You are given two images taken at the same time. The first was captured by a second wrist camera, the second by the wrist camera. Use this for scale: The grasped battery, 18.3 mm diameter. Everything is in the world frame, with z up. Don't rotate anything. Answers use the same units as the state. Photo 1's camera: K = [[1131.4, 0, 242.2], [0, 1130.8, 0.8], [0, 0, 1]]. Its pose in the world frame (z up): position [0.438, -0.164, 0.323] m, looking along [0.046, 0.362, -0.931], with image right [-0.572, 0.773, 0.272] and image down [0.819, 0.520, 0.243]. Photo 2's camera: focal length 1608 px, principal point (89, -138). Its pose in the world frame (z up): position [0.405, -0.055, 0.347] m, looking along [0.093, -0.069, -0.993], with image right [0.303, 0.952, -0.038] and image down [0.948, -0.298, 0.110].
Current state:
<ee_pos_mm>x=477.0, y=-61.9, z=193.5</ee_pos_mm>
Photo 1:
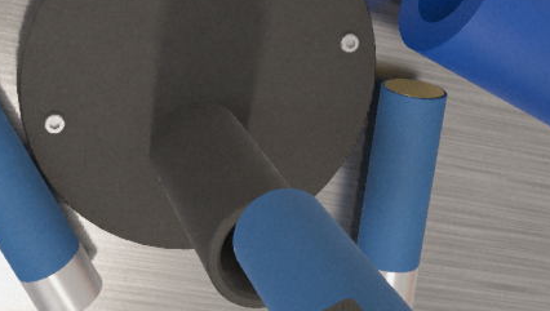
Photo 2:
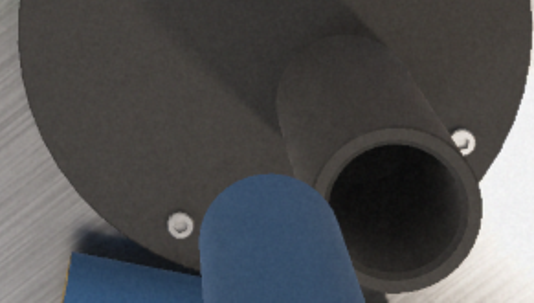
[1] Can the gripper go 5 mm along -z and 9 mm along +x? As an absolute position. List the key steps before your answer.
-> Now at x=477.0, y=-61.9, z=193.5
Move by x=9.0, y=0.0, z=-5.0
x: 477.0 + 9.0 = 486.0
y: -61.9 + 0.0 = -61.9
z: 193.5 - 5.0 = 188.5
So: x=486.0, y=-61.9, z=188.5
